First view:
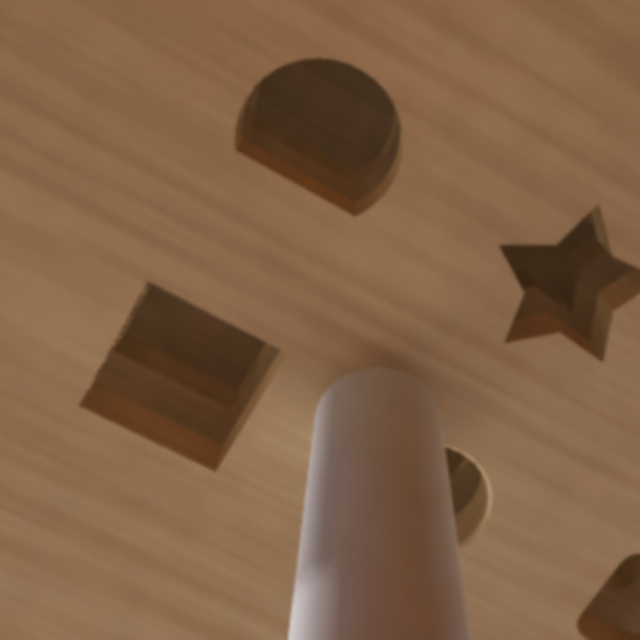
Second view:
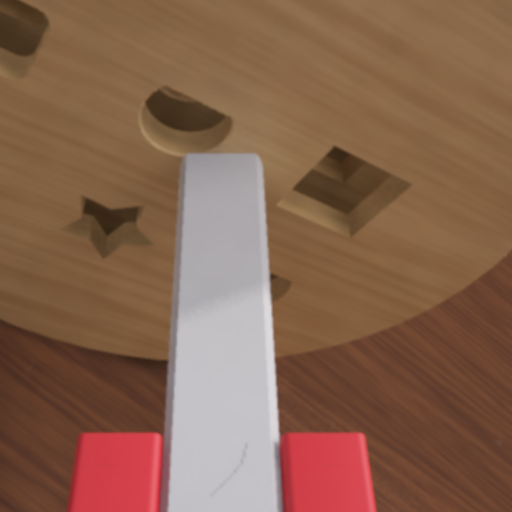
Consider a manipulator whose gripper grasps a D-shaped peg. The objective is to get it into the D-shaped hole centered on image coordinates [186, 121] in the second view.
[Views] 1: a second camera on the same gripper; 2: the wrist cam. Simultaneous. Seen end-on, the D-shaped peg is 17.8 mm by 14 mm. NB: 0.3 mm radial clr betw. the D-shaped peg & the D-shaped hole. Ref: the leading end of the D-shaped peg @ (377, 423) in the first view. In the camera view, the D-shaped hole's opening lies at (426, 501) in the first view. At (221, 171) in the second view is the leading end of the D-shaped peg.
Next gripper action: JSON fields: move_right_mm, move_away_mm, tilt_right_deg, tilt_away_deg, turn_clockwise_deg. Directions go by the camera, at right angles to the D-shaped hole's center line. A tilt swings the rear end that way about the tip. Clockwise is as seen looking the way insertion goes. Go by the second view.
{"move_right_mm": -7.8, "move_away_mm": -12.9, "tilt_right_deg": -1, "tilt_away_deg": 2, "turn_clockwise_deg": 31}
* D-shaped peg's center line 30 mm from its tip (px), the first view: (379, 571)
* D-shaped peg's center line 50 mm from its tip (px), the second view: (221, 374)
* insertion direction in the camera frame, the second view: [0.02, -0.76, 0.65]
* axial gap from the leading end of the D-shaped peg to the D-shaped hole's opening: 1 mm
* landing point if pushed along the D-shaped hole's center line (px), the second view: (221, 170)
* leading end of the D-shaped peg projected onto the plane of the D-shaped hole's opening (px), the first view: (377, 421)
